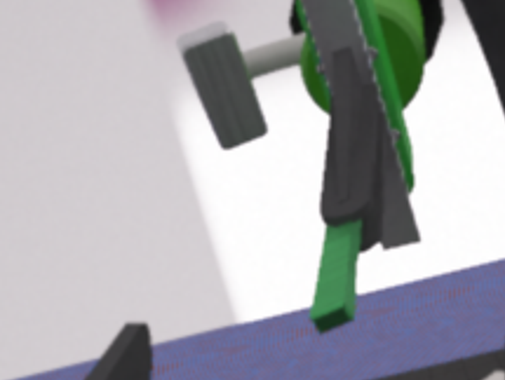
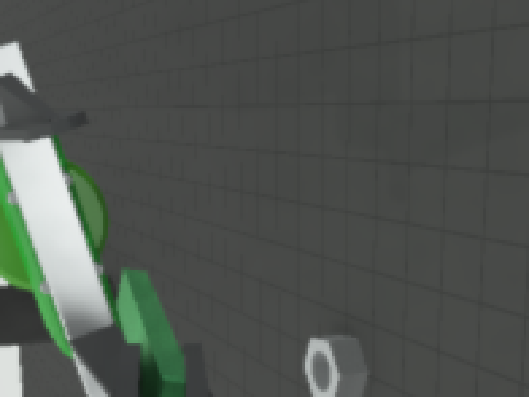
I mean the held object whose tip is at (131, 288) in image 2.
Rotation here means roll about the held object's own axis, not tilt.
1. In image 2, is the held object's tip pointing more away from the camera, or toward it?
away

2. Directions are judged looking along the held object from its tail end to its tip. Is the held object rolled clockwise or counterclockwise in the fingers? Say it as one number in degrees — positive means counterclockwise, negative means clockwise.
-10
